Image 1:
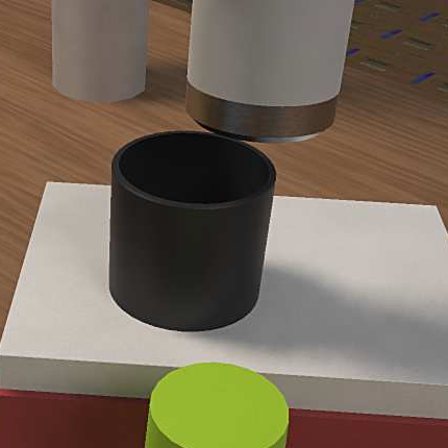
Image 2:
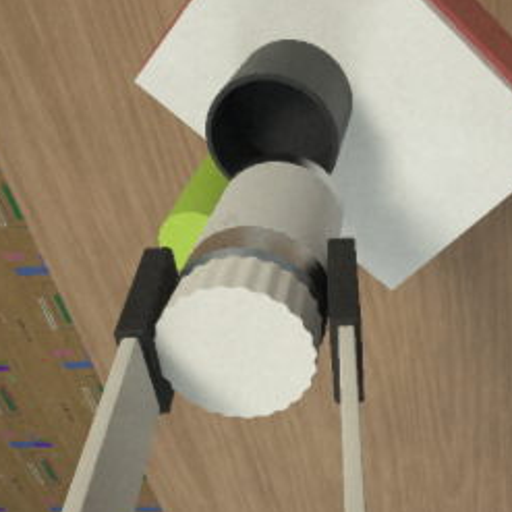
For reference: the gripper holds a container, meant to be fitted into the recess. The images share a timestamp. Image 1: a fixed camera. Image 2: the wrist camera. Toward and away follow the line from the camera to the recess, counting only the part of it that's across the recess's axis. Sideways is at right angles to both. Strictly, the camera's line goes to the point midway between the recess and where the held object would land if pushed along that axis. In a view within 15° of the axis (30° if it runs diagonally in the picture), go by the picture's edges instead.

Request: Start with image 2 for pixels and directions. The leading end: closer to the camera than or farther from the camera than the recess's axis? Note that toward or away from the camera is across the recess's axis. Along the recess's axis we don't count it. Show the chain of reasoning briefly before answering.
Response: Image 2: leading end at (285, 206), recess at (271, 141)
Image 1: leading end at (258, 119), recess at (193, 166)
Let g be the gap along the axis, d the offset away from image 2's camera, and s the offset to the right in image 2
s ≈ 12.0 mm
In image 2 it looks 14.8 mm out along the axis: 0.45 g + 0.89 d - 0.06 s = 14.8
In image 1 it looks 12.0 mm out along the axis: 0.89 g - 0.44 d + 0.14 s = 12.0
Solving: g = 16.2 mm, d = 9.3 mm
So: Farther
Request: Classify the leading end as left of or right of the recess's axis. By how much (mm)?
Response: Right, 12.0 mm
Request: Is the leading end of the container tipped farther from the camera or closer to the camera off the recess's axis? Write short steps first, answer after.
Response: If it were straight, the container would be seen about 31° from end-on
It's seen about 26° from end-on
Its rear end leans 31 - 26 = 5° closer to the camera, so its leading end points farther from the camera
So: Farther
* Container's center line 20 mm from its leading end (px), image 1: (268, 33)
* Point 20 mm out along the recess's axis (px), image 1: (200, 90)
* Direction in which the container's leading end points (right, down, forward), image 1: [-0.04, 0.85, 0.52]
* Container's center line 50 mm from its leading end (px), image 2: (254, 297)
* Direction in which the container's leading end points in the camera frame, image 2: [0.04, -0.50, 0.87]
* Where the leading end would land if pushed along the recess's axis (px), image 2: (295, 182)
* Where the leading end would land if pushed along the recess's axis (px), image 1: (250, 180)
